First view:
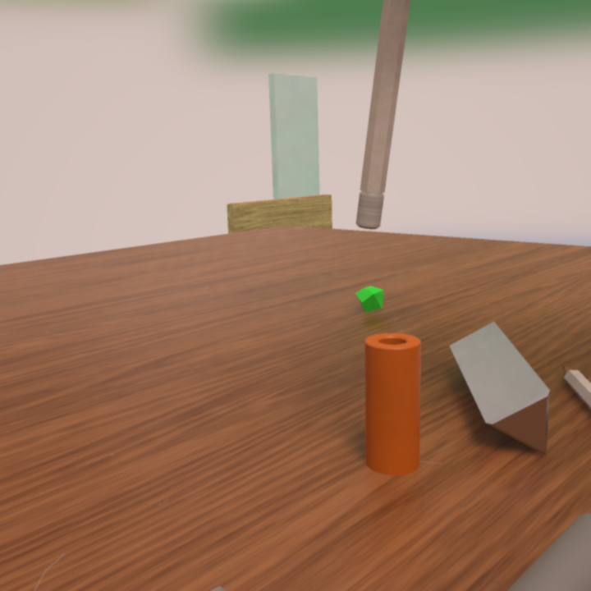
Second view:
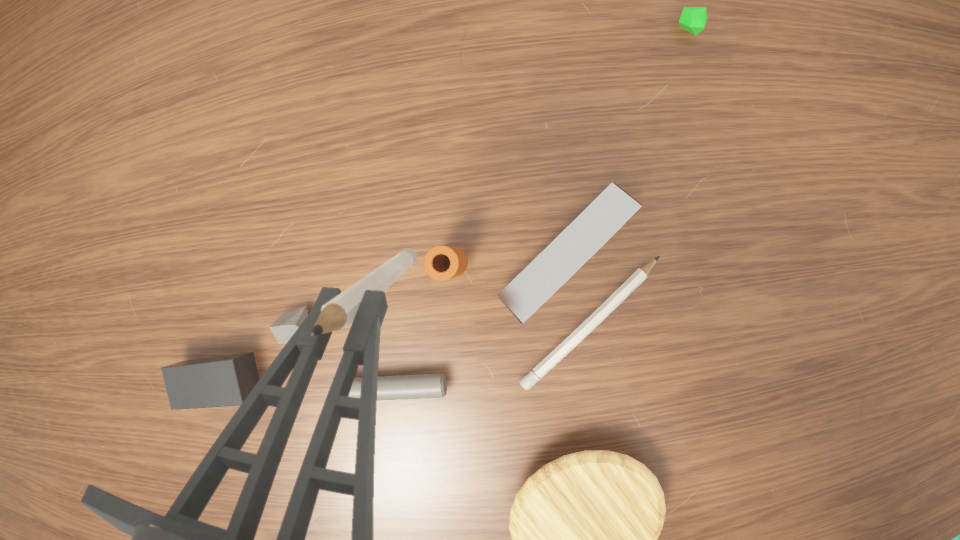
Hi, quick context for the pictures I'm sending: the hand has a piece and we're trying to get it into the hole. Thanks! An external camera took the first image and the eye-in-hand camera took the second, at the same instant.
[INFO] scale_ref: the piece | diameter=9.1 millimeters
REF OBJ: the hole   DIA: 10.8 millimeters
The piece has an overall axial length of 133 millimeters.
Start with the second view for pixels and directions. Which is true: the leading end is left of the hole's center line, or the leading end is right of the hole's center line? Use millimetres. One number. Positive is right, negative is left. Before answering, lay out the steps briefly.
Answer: Leading end at [408, 256], hole at [441, 263]
Gap along the axis ≈ 44.7 mm
Pushed straight in, it lands at [425, 256]
Its miss has a component of 15.6 px left
Scale that way ≈ 1.63 px/mm
Offset = 15.6 / 1.63 = 9.6 mm
=> -9.6

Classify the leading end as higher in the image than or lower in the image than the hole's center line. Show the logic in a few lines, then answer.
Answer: Leading end at [408, 256], hole at [441, 263]
Gap along the axis ≈ 44.7 mm
Pushed straight in, it lands at [425, 256]
Its miss has a component of 6.4 px up in the image
Scale that way ≈ 1.66 px/mm
Offset = 6.4 / 1.66 = 3.9 mm
=> higher

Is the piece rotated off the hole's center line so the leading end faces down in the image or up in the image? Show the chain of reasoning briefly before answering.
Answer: Leading end at [408, 256]
50 mm back along its center line: [386, 274]
If it were straight, that would be at [381, 256]
The difference has a component of 17.7 px down in the image
At about 2.42 px/mm, that's 17.7 / 2.42 = 7.3 mm
Its tail end leans asin(7.3 / 50) = 8° that way, so its leading end points up in the image
=> up
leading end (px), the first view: [367, 227]
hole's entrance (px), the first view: [392, 340]
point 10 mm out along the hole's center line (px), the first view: [392, 315]
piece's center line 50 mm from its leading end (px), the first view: [385, 85]
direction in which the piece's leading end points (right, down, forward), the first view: [-0.09, 0.95, 0.29]
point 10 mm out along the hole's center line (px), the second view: [438, 263]
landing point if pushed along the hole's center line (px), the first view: [368, 343]

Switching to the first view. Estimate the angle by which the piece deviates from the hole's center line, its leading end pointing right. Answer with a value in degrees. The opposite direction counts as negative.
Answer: -8

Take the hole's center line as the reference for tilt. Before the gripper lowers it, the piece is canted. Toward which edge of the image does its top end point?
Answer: Right

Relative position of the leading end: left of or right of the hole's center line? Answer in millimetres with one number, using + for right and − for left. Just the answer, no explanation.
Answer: -9.3

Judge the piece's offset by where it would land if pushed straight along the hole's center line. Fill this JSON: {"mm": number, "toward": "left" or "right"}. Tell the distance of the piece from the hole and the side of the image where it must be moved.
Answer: {"mm": 9.3, "toward": "right"}
